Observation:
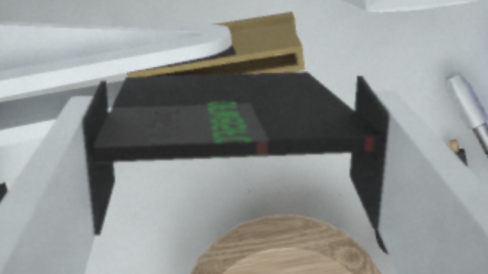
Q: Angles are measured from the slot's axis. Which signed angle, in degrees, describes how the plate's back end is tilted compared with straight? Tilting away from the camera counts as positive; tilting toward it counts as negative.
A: -9°
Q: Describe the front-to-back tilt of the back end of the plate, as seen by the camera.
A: Leaning toward the camera
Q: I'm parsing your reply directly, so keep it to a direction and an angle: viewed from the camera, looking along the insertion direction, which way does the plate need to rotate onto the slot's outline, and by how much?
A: counterclockwise 8°
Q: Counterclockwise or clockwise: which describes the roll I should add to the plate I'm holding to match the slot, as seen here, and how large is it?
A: Counterclockwise, 8°.
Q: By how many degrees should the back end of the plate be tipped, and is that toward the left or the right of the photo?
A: 3°, toward the left.
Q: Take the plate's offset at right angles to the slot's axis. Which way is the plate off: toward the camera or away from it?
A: Toward the camera, 5 mm.
